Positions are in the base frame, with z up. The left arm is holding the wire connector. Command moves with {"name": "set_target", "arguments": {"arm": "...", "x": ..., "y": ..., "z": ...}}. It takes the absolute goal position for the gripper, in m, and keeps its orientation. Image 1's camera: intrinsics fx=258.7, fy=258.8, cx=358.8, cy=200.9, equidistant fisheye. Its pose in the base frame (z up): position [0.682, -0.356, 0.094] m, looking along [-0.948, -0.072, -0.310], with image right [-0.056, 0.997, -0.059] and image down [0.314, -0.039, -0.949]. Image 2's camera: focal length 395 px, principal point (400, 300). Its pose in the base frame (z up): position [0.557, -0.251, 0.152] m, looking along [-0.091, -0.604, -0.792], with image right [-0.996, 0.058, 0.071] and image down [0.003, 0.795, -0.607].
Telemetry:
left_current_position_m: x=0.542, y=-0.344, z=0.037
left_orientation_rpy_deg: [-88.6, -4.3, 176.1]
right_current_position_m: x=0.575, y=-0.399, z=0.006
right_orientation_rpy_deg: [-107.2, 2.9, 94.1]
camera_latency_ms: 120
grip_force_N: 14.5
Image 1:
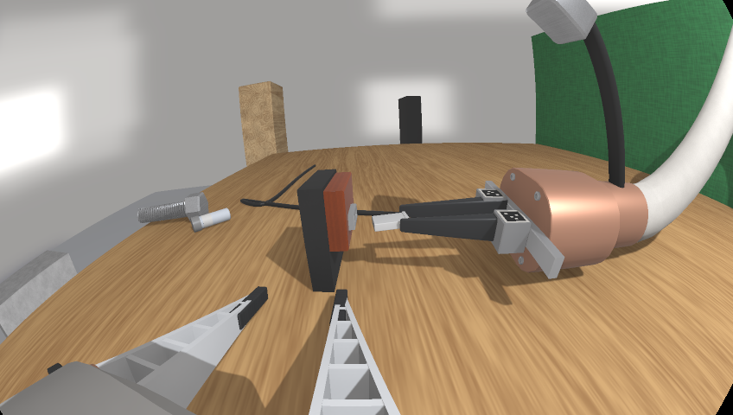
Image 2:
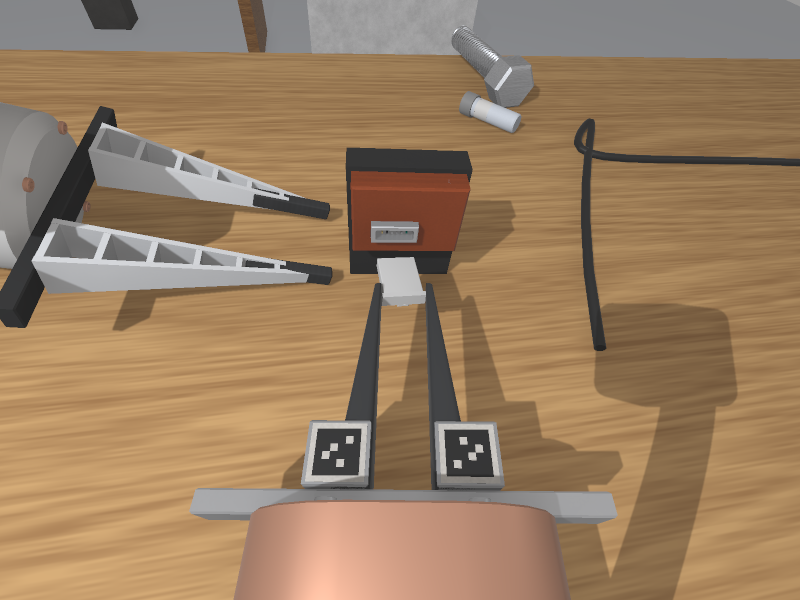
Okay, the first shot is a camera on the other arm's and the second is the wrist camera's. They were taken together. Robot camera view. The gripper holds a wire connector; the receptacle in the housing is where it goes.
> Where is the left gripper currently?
x=0.542, y=-0.344, z=0.037
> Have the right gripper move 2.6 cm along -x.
{"name": "set_target", "arguments": {"arm": "right", "x": 0.549, "y": -0.399, "z": 0.006}}
